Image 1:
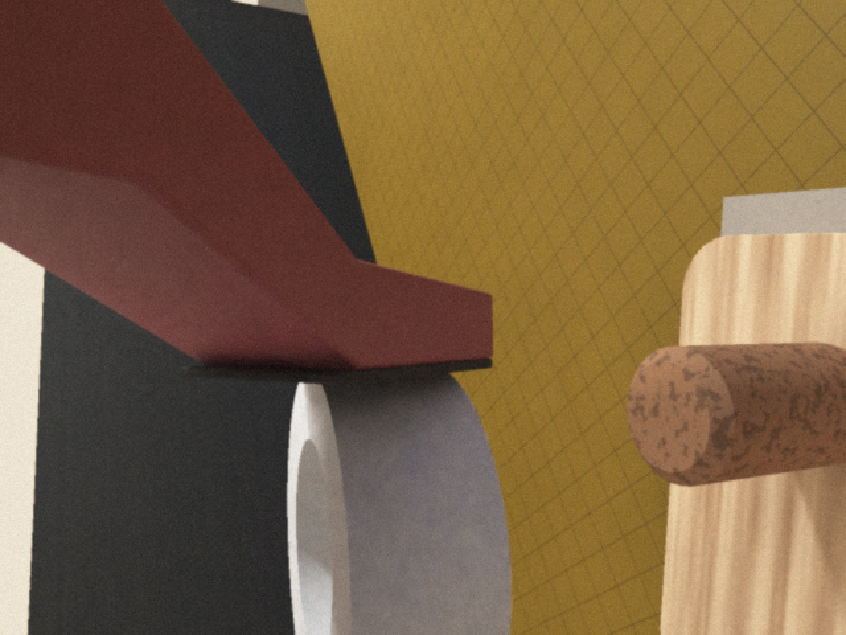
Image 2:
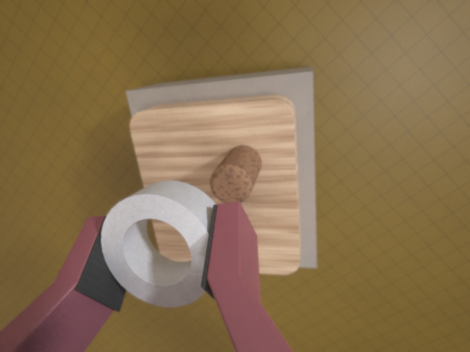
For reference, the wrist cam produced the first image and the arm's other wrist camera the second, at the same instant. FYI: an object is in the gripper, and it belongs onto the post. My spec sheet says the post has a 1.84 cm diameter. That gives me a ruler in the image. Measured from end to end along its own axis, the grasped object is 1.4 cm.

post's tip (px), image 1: (665, 416)
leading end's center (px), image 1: (439, 531)
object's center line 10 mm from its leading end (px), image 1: (349, 541)
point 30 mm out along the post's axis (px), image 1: (465, 434)
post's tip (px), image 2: (229, 187)
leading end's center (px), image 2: (176, 232)
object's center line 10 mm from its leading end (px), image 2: (162, 246)
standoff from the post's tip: 34 mm
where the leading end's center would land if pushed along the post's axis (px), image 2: (206, 190)
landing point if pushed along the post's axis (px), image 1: (668, 495)
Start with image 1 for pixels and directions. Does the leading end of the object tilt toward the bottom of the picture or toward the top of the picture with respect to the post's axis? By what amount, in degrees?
down, 2 degrees
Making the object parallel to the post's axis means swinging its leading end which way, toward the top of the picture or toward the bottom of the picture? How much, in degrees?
up, 2 degrees
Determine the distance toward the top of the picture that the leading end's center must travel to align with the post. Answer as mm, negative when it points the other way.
10
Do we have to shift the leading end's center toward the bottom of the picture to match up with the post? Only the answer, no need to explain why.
no
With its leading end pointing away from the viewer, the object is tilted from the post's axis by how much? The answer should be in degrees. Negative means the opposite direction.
-6
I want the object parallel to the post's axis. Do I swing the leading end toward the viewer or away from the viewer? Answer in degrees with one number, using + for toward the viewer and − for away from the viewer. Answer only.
-6
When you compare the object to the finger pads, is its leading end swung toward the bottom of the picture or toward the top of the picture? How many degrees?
0 degrees
